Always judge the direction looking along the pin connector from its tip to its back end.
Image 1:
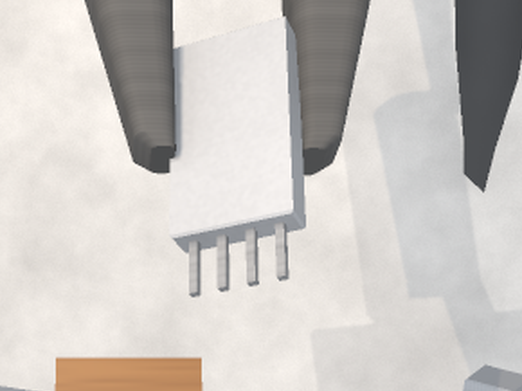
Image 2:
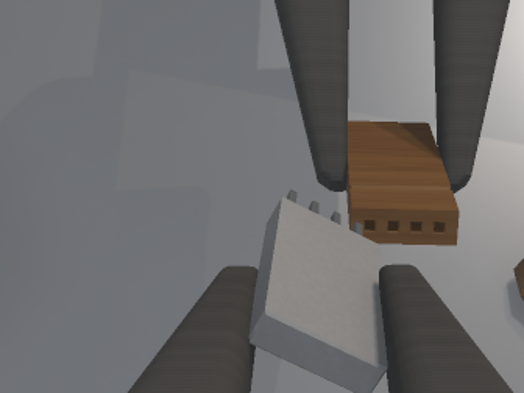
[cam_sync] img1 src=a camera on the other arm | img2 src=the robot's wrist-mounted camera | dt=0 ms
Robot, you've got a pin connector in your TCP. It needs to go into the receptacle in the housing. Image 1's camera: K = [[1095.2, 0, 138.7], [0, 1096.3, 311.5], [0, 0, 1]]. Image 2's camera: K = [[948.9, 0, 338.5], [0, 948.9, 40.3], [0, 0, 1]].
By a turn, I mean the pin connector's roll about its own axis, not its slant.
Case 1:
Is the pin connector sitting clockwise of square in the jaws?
no
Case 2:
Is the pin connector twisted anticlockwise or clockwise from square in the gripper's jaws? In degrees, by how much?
anticlockwise, 28 deg
